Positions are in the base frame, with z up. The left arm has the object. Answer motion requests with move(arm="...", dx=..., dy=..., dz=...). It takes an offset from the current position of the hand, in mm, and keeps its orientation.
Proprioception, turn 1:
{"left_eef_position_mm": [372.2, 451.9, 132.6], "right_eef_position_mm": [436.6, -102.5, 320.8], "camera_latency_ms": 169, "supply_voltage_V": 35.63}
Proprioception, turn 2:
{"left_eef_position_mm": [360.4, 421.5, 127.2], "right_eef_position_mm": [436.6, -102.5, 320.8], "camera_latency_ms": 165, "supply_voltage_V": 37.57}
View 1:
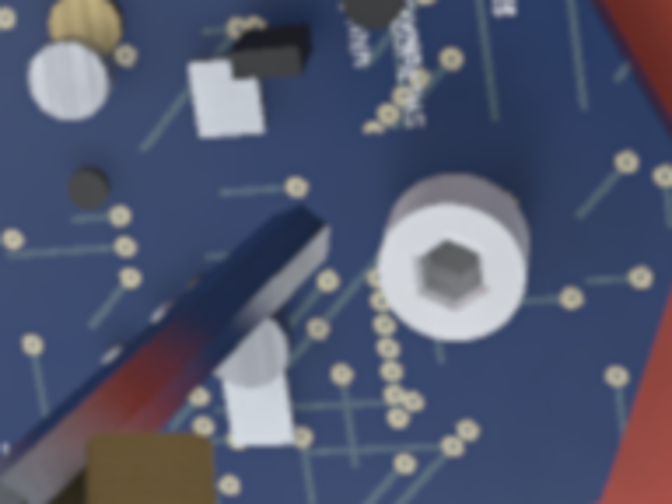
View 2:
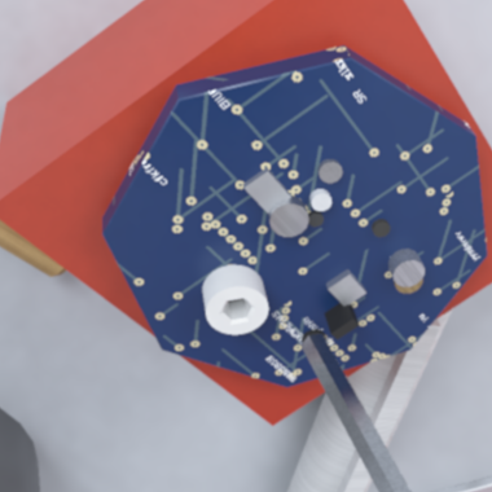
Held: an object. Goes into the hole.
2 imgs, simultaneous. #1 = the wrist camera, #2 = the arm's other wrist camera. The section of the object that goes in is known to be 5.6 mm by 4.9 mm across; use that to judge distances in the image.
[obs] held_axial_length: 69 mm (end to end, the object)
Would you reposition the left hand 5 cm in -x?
move(arm="left", dx=-50.0, dy=0.0, dz=0.0)
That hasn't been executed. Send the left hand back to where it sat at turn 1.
move(arm="left", dx=11.8, dy=30.4, dz=5.4)
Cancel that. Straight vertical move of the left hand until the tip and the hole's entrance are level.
move(arm="left", dx=0.0, dy=0.0, dz=-11.5)
